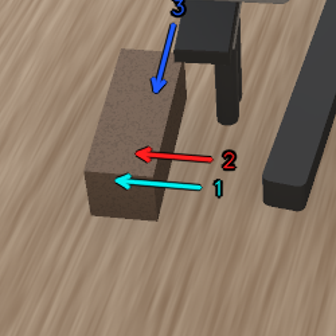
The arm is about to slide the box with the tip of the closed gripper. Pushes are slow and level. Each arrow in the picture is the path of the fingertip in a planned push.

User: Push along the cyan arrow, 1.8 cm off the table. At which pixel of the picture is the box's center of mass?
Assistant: [138, 131]

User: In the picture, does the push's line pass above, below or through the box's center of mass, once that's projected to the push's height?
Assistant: Below it

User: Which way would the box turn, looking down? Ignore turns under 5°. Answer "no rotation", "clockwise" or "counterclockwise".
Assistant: clockwise
